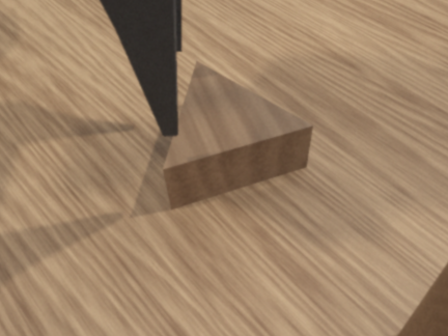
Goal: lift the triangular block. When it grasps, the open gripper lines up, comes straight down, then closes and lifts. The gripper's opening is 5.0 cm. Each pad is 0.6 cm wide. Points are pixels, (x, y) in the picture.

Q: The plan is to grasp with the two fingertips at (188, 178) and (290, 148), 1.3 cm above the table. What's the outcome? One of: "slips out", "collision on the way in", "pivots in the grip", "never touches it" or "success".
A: collision on the way in
